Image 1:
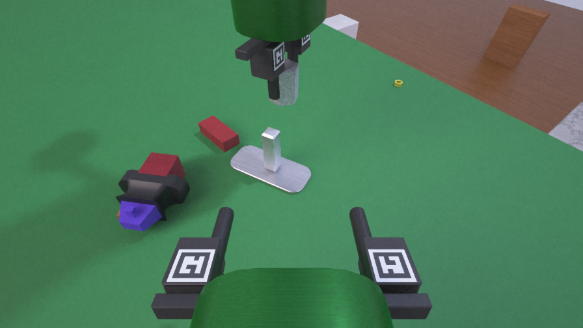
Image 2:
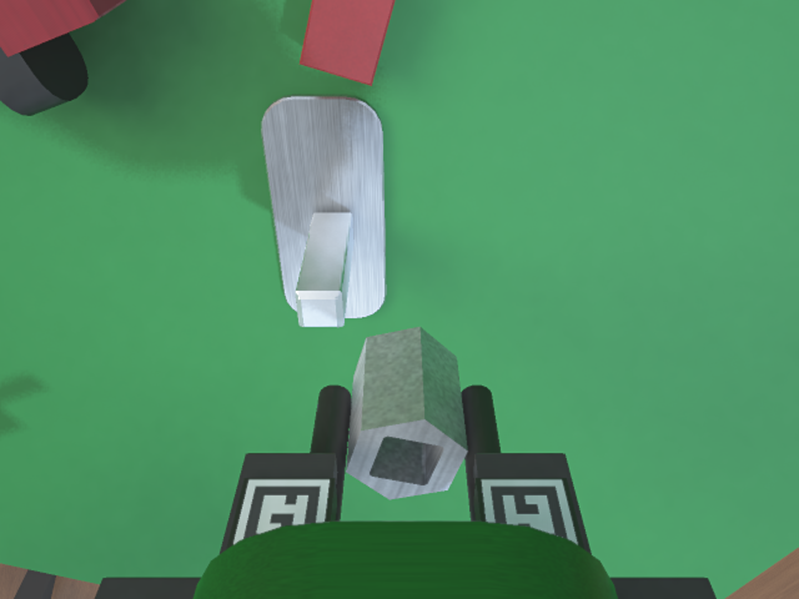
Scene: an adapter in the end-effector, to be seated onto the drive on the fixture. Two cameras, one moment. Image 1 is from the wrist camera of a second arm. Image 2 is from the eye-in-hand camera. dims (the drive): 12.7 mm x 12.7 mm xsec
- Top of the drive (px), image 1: (270, 131)
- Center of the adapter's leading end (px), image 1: (283, 98)
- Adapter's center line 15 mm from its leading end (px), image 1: (283, 82)
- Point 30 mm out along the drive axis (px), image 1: (269, 103)
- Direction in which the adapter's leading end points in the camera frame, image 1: [0.00, 0.68, 0.73]
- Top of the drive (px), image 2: (319, 313)
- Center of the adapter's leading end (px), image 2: (404, 366)
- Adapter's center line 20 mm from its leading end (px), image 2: (405, 425)
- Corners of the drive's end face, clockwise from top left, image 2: (298, 297), (337, 297), (339, 327), (301, 327)
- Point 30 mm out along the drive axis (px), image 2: (305, 391)
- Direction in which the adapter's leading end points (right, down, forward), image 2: [-0.01, -0.59, 0.81]
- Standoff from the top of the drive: 20.9 mm
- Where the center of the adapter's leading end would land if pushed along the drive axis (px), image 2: (404, 314)
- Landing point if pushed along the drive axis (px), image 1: (283, 117)
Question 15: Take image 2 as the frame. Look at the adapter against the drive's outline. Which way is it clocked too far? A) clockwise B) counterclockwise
A
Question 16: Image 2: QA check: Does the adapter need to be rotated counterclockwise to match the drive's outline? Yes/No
Yes
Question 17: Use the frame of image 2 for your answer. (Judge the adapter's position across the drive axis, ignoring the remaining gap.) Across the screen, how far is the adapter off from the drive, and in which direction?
23.3 mm to the right
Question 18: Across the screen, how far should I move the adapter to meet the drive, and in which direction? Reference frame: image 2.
23.3 mm to the left
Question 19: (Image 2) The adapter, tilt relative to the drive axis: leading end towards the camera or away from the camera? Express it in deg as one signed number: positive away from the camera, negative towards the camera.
1
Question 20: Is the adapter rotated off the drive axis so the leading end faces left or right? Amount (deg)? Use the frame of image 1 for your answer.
1° right
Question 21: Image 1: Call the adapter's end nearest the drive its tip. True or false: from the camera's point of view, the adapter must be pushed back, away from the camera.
False
